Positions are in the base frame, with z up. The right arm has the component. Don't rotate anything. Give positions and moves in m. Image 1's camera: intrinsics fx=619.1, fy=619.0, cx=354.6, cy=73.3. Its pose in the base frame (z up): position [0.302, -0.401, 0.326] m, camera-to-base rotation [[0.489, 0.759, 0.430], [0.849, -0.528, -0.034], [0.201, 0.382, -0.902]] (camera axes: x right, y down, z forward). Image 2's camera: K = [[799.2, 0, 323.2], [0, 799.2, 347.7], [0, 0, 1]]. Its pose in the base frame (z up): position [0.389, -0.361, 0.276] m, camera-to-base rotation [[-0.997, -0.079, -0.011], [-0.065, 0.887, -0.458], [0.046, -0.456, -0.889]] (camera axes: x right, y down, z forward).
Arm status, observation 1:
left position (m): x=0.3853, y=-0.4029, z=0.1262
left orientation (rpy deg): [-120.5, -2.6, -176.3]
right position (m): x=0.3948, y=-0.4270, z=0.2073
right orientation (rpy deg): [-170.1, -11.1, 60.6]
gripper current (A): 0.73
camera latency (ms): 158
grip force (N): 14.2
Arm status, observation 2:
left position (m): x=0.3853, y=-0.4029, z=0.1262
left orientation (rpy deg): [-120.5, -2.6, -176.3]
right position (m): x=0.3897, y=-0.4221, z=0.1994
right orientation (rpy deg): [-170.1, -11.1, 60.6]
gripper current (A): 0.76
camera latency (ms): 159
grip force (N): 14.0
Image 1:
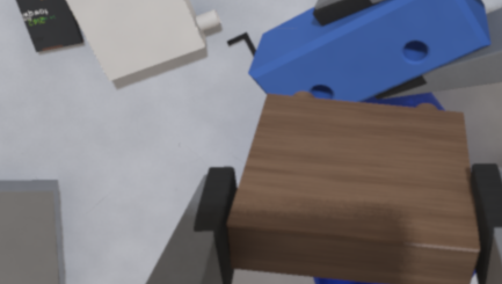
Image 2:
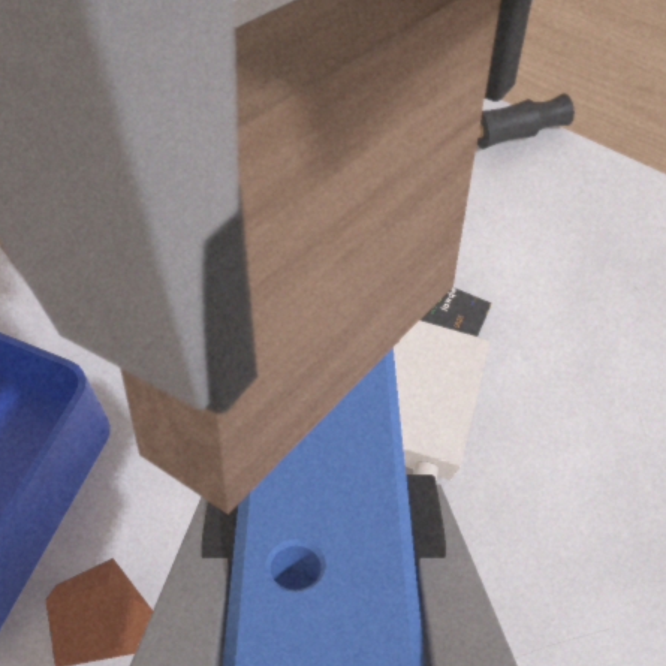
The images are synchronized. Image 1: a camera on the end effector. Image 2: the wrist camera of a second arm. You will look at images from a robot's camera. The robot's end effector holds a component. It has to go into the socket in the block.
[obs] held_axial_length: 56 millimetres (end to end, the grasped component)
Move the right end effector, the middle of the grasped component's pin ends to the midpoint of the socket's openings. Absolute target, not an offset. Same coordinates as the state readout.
x=0.3913, y=-0.4170, z=0.1791
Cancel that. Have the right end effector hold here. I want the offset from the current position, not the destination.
x=0.0000, y=0.0000, z=0.0000
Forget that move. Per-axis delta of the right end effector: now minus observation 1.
x=-0.0051, y=0.0049, z=-0.0079
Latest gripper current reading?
0.76 A
